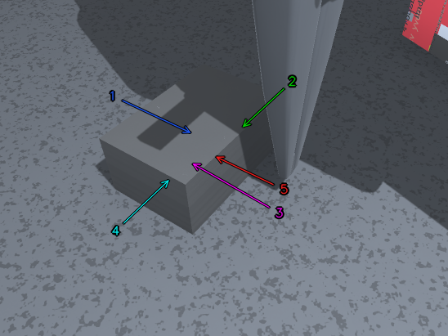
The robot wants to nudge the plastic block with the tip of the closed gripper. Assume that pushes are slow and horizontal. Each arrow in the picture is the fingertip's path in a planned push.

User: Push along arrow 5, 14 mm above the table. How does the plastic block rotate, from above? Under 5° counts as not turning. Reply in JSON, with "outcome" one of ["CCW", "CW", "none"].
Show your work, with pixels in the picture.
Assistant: The push goes from (273, 184) to (216, 157).
In the picture, it goes mostly left.
The center of mass is at (198, 141). Projected to the push's height, it's at (199, 148).
The push's line passes through the center of mass.
Pushing left, through the center of mass, slides it with almost no turn.
Answer: {"outcome": "none"}
